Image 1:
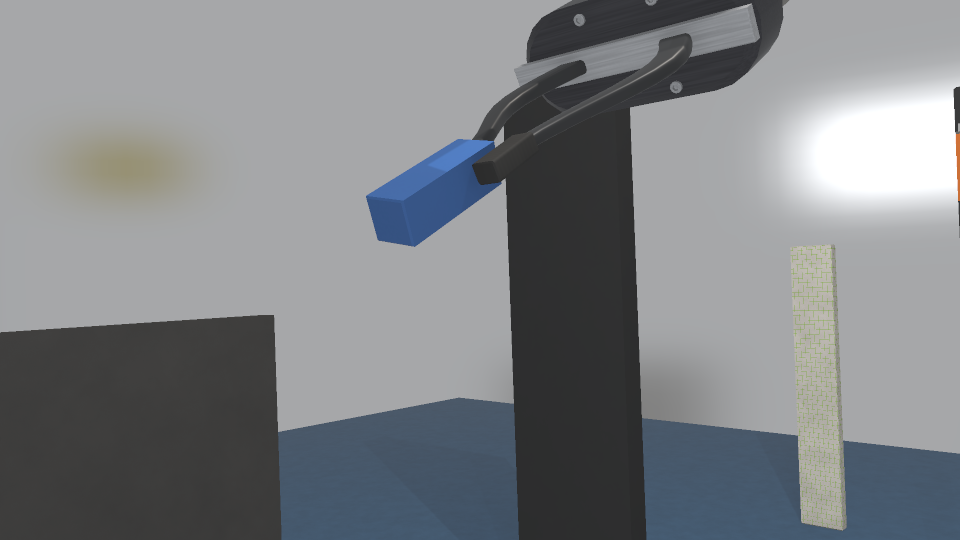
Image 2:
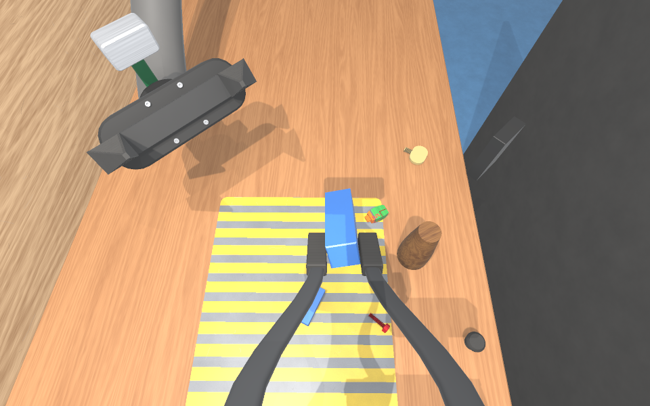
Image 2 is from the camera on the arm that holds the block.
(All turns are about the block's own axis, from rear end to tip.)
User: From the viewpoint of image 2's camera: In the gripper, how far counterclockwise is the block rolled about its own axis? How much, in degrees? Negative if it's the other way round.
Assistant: +12

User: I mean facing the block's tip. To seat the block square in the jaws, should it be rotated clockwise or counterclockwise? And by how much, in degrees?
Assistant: 12° counterclockwise

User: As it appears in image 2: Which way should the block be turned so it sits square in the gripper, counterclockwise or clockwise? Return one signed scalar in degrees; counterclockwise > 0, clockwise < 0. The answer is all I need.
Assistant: -12
